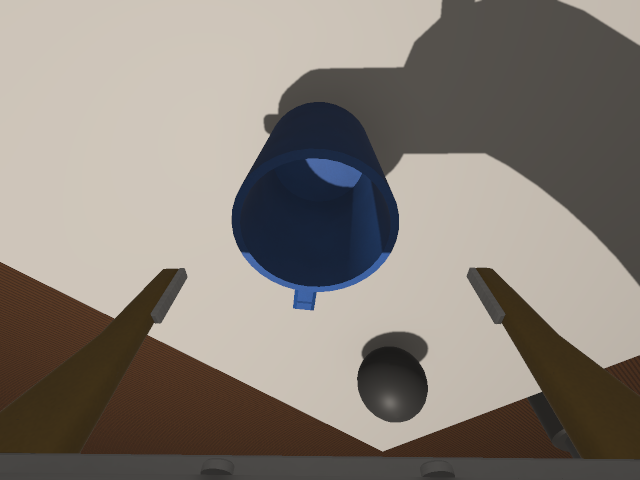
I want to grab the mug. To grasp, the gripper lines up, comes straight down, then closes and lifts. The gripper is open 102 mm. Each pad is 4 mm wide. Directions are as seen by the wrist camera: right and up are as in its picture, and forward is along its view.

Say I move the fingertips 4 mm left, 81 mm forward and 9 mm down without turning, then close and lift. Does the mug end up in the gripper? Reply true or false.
true

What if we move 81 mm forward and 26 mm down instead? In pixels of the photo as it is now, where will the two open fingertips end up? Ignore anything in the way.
(243, 298) and (403, 298)

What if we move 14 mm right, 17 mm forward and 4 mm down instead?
(237, 277) and (479, 277)

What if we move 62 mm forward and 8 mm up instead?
(234, 246) and (413, 245)

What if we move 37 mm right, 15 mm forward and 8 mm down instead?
(290, 286) and (537, 286)
